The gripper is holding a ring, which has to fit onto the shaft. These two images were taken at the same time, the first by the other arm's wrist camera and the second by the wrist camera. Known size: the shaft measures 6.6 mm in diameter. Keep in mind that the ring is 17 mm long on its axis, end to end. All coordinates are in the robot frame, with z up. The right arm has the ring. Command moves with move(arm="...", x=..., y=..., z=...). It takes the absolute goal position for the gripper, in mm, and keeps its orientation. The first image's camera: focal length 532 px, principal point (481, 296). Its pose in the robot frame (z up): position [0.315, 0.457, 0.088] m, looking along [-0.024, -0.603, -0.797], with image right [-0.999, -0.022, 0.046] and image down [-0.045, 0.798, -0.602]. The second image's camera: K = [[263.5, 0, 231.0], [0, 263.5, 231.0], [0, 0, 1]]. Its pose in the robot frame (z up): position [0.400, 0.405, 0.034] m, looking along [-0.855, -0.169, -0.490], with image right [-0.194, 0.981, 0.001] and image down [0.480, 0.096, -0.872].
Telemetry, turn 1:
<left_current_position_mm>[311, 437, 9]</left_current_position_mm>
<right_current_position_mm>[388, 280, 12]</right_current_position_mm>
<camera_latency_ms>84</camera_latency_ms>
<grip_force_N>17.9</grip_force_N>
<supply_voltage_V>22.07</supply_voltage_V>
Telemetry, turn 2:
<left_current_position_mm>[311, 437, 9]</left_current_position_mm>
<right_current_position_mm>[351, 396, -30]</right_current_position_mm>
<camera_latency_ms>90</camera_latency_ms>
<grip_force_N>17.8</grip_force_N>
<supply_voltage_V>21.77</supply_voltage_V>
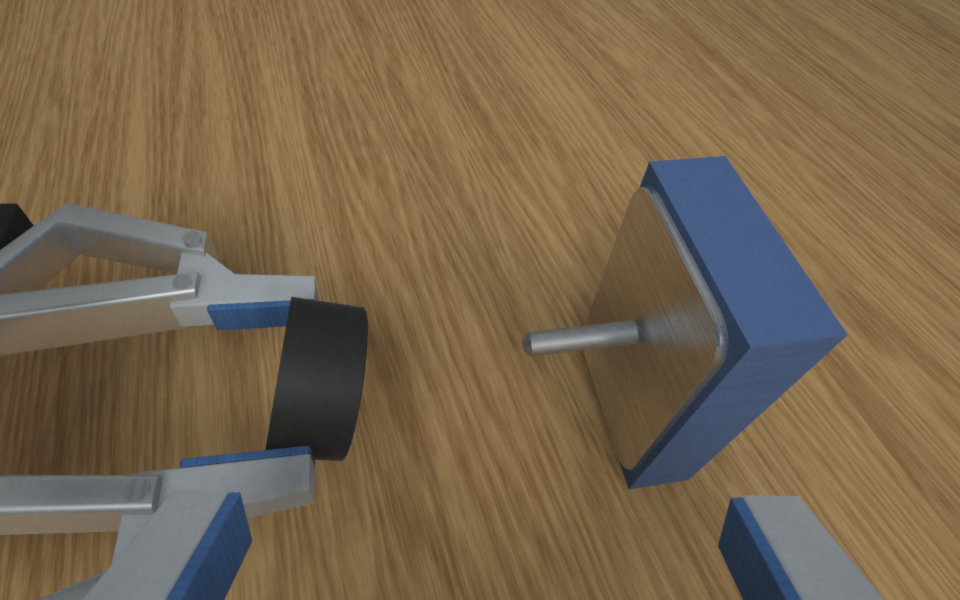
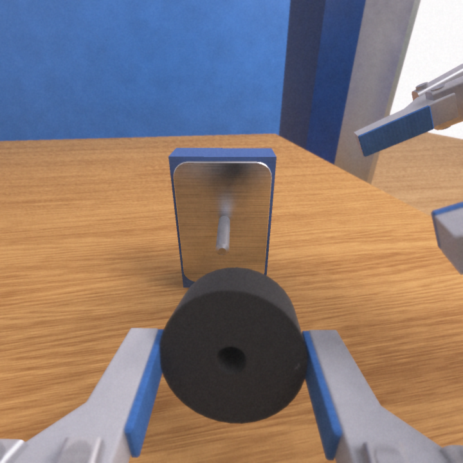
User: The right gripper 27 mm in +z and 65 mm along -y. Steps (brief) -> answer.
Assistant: Now at [351, 396, -30]
Move by [0, -65, 27]
x: 351 + 0 = 351
y: 396 - 65 = 331
z: -30 + 27 = -3
=> move(arm="right", x=351, y=331, z=-3)
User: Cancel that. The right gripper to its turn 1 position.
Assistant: move(arm="right", x=388, y=280, z=12)
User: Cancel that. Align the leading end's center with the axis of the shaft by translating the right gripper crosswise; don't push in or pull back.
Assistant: move(arm="right", x=352, y=390, z=-33)
